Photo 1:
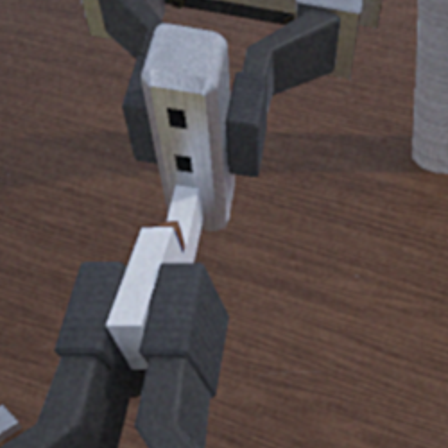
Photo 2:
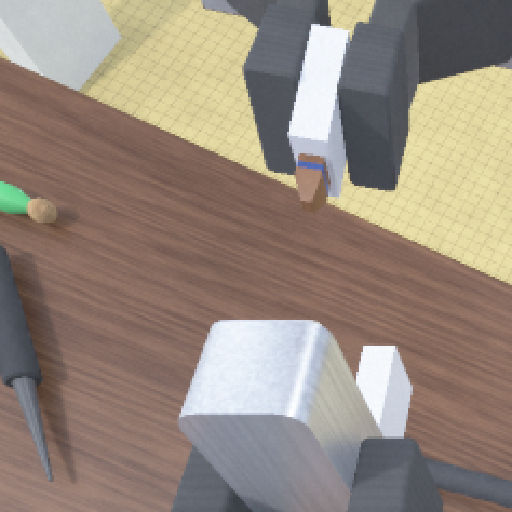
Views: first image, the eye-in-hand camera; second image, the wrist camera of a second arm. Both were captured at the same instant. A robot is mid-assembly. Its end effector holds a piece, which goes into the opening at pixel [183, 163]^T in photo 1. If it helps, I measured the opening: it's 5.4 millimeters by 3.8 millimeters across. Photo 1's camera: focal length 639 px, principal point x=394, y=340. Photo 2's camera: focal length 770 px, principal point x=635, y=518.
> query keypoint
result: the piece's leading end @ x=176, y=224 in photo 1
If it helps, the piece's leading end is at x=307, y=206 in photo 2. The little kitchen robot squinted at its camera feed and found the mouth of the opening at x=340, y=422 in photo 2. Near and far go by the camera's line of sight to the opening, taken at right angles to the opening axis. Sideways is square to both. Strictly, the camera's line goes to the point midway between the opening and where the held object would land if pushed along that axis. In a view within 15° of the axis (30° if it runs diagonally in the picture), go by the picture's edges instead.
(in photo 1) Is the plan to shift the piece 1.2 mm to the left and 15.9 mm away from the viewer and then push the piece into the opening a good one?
No. Swing the piece's back end 3.3° to the right and 9.1° away from the viewer, pivoting on its tip. Twist it 11.6° clockwise, as seen from its back end. Then make that move, and slide it straight in.

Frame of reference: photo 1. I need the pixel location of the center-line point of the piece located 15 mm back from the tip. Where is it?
x=157, y=283

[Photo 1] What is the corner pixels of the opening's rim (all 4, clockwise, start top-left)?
x=174, y=154, x=191, y=156, x=193, y=173, x=176, y=170

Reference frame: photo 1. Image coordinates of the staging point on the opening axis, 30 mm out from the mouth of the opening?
x=157, y=273

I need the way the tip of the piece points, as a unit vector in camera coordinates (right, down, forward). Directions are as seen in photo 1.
[0.01, -0.79, 0.61]

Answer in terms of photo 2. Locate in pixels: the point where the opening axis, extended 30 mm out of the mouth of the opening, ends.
x=373, y=275

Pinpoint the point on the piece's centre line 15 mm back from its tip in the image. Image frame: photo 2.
x=323, y=128

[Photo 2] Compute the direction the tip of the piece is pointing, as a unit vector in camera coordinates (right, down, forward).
[-0.02, 0.94, -0.33]

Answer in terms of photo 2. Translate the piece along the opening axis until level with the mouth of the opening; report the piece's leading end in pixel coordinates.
x=262, y=353

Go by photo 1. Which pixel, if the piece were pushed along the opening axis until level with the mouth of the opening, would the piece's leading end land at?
x=201, y=116
